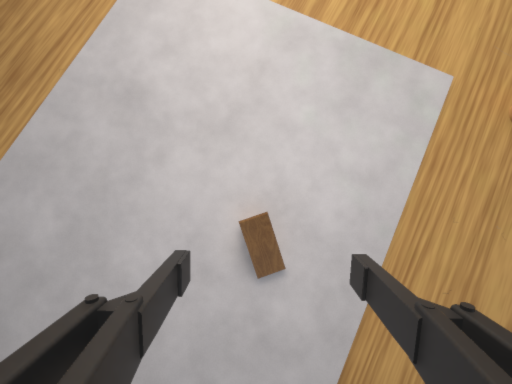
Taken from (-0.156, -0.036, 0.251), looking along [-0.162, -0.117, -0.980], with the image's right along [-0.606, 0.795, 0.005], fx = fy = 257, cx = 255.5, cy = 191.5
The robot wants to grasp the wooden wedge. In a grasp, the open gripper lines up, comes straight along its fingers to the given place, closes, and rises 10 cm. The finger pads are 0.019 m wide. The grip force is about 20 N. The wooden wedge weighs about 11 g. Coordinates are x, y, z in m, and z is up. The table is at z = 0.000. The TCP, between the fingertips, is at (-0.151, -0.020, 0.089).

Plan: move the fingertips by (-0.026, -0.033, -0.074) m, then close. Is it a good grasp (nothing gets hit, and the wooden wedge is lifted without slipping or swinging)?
Yes.

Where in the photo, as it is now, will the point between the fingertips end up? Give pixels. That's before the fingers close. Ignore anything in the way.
(253, 214)

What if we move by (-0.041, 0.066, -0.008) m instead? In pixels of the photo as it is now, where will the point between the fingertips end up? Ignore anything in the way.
(391, 277)

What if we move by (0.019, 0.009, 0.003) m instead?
(263, 304)

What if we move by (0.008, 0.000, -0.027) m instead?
(261, 272)

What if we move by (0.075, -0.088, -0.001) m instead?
(78, 277)
